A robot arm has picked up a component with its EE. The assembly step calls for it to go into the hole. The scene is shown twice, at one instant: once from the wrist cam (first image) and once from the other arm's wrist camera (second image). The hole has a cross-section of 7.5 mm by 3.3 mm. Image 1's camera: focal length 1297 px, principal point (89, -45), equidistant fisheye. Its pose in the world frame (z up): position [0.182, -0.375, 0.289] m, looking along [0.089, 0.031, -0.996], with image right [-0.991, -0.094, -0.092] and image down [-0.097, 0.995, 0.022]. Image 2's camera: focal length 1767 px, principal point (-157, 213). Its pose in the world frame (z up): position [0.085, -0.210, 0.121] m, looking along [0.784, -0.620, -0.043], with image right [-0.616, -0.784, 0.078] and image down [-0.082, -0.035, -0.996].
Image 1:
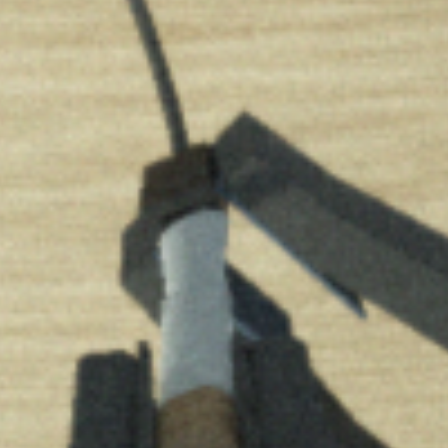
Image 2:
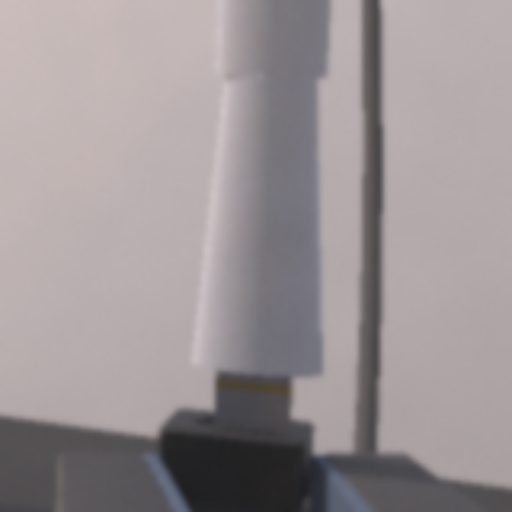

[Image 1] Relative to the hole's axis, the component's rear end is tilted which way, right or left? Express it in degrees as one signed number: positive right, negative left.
0
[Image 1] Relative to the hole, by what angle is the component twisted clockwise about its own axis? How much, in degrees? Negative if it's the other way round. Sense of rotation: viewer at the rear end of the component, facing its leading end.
0
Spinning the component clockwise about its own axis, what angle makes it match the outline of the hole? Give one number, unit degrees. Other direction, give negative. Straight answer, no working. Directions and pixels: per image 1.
0
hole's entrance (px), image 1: (183, 220)
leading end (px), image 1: (194, 220)
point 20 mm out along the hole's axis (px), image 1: (182, 267)
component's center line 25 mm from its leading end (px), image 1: (195, 281)
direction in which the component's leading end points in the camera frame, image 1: [0.07, -0.12, 0.99]
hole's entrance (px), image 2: (237, 422)
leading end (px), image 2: (253, 425)
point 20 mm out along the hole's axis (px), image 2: (249, 189)
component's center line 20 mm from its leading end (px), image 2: (265, 190)
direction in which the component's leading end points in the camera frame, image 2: [-0.02, 0.99, 0.12]
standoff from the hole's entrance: 0 mm
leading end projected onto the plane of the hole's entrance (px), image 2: (253, 426)
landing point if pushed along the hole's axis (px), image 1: (194, 220)
